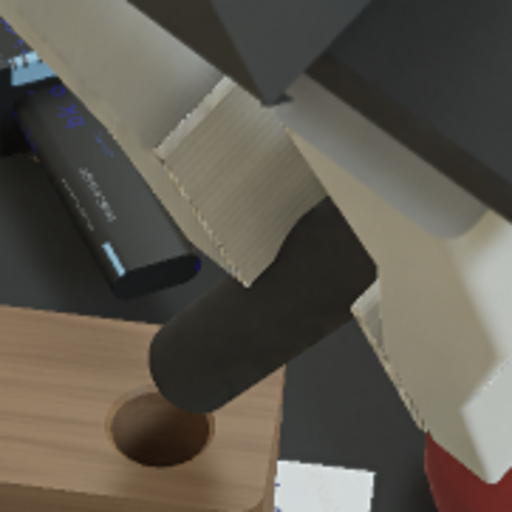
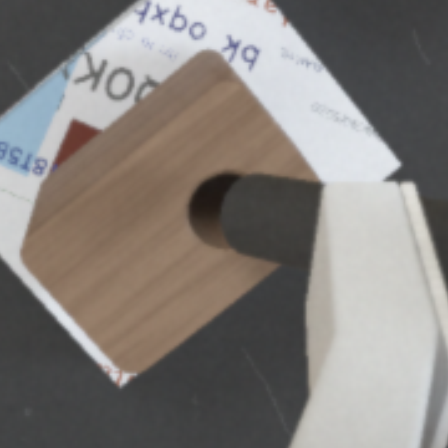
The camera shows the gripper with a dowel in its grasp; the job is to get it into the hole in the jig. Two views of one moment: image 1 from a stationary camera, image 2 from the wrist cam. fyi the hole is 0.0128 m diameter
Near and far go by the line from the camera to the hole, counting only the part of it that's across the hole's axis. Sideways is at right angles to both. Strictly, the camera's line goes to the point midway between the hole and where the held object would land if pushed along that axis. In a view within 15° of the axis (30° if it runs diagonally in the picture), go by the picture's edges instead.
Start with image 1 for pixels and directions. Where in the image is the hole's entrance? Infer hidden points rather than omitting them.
(160, 425)

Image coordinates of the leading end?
(193, 365)

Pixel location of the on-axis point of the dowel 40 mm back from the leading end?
(355, 247)

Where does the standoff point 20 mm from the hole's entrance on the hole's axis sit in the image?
(161, 318)

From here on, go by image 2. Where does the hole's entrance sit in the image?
(227, 212)

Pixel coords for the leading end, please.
(254, 214)

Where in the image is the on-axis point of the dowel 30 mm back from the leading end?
(397, 242)

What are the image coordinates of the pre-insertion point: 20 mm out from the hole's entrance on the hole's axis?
(240, 249)

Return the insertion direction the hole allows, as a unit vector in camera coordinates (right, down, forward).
[0.00, -0.17, 0.99]

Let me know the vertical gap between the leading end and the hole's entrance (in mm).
11.7 mm

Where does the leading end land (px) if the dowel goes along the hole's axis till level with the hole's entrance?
(246, 195)

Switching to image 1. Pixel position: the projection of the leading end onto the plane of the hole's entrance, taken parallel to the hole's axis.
(191, 426)

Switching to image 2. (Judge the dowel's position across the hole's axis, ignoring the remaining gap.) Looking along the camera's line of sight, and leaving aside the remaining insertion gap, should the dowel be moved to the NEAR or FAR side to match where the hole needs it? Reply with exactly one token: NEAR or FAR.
FAR

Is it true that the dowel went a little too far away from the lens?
No

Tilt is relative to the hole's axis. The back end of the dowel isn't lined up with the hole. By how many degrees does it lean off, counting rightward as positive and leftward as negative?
+31.6°

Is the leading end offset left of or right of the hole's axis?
right

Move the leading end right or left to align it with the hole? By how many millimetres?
left, 3.7 mm

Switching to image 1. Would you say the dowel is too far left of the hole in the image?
No

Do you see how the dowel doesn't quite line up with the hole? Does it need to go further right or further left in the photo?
It needs to go further left.
